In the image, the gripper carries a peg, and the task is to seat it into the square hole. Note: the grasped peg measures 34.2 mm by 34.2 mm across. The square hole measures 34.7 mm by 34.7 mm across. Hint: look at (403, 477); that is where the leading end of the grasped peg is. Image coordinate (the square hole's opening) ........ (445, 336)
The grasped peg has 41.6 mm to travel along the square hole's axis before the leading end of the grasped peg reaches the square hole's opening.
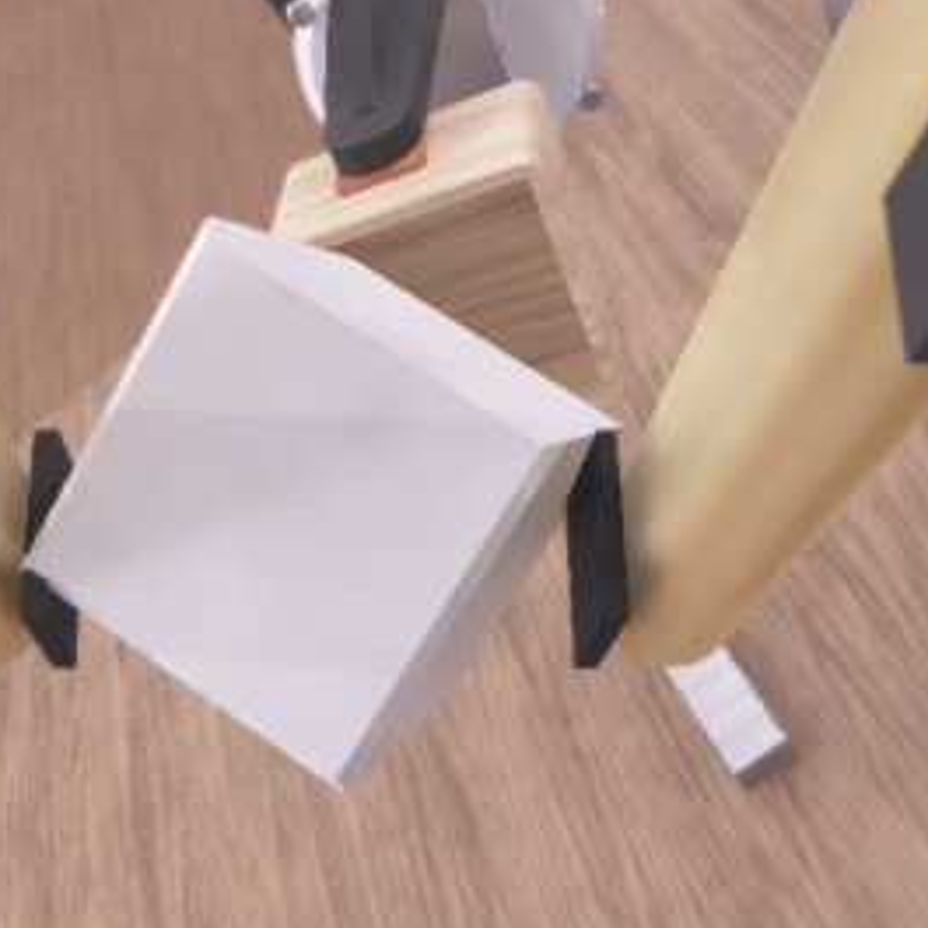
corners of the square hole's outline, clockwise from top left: (273, 267), (527, 177), (611, 402), (375, 473)
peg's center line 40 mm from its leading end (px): (289, 505)
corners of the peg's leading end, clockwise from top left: (357, 274), (607, 429), (450, 676), (216, 520)
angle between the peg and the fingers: 31°
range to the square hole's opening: 20.2 cm
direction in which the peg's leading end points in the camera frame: [0.29, -0.12, 0.95]
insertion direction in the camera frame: [0.11, -0.63, 0.77]
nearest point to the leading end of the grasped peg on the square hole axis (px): (429, 525)
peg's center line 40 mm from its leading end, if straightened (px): (374, 738)
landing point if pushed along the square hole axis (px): (424, 292)

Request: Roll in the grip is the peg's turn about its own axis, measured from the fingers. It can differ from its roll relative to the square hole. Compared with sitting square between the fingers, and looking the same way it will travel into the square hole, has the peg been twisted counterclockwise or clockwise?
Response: clockwise

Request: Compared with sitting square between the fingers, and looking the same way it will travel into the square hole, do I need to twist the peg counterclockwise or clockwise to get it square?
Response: counterclockwise

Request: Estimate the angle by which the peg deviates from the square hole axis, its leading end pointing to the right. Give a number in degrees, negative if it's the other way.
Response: 13

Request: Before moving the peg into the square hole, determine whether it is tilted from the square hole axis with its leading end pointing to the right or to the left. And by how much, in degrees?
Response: right, 13°

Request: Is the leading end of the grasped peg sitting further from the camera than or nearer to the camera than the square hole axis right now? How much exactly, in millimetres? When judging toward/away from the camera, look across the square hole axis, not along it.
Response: nearer, 6 mm

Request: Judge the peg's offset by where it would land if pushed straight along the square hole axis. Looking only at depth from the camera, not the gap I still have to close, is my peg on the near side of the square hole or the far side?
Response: It's on the near side.

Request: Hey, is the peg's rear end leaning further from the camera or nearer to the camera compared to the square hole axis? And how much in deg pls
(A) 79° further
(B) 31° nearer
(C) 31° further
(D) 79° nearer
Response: B
